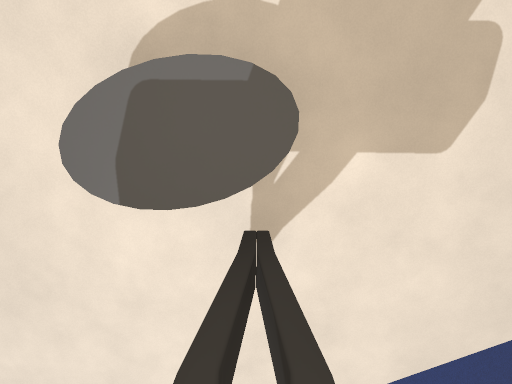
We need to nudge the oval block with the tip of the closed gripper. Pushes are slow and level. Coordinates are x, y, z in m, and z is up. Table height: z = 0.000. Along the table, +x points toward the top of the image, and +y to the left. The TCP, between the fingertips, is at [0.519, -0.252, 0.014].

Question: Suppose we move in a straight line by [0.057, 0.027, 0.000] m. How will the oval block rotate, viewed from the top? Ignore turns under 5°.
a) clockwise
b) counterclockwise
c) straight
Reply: c

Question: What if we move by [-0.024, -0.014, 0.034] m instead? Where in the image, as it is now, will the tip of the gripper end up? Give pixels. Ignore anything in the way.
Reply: [288, 335]

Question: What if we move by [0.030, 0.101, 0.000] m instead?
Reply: [56, 194]
